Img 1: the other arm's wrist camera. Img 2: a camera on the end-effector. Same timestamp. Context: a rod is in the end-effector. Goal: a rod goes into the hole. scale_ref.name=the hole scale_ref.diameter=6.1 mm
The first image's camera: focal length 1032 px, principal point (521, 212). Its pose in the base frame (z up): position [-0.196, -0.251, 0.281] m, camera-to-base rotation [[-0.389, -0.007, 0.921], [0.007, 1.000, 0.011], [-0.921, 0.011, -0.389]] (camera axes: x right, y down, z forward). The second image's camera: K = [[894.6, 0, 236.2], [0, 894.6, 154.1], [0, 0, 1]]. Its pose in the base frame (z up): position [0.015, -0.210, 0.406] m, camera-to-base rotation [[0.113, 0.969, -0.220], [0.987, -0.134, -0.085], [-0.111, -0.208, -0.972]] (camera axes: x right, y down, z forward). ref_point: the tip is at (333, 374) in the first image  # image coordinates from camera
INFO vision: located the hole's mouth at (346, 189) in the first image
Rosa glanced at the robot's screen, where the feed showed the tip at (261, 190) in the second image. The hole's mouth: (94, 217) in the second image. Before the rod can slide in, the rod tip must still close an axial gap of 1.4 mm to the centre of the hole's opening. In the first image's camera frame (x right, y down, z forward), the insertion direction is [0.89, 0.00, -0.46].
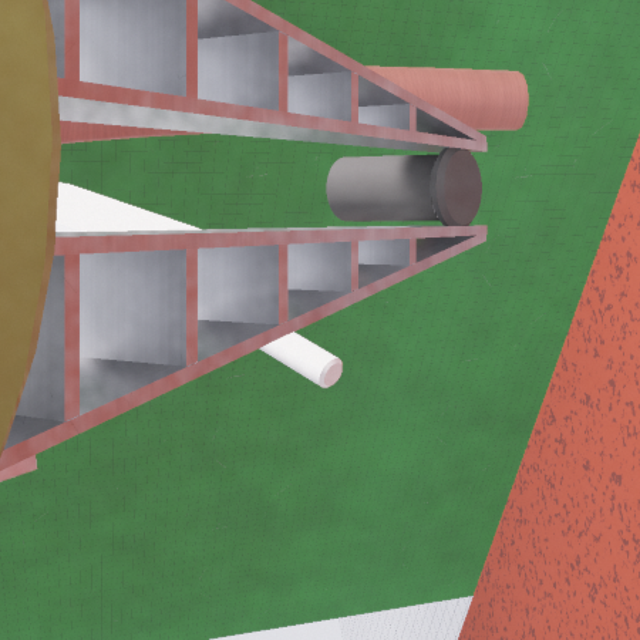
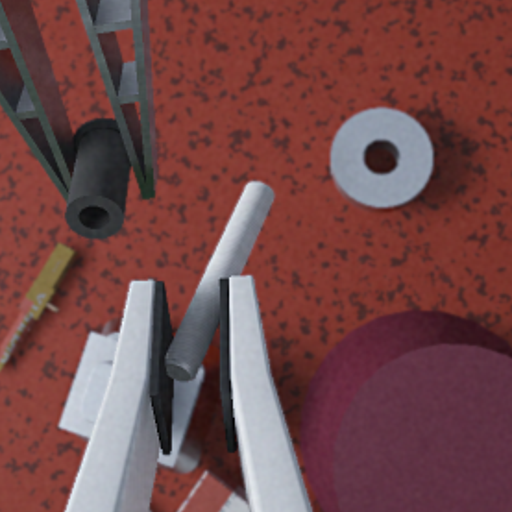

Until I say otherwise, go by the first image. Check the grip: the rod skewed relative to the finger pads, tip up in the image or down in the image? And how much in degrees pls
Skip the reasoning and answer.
down, 21°
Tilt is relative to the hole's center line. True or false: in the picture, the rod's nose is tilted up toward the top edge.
False
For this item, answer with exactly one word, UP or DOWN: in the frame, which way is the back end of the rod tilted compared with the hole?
UP
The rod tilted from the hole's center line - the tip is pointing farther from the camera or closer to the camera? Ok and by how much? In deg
closer, 1°
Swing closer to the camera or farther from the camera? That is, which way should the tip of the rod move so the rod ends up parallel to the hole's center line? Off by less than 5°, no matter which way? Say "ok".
ok
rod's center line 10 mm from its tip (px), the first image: (293, 350)
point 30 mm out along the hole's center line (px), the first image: (219, 191)
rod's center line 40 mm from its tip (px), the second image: (181, 365)
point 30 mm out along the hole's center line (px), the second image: (74, 337)
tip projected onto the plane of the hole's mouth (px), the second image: (260, 185)
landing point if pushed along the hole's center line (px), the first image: (339, 375)
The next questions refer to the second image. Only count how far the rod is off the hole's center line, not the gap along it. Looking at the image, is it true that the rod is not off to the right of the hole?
No
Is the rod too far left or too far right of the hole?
right
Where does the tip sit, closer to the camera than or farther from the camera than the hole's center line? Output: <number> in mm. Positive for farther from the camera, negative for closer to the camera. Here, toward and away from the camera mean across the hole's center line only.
-10.3
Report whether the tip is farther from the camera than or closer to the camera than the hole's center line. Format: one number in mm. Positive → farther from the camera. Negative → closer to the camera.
-10.3
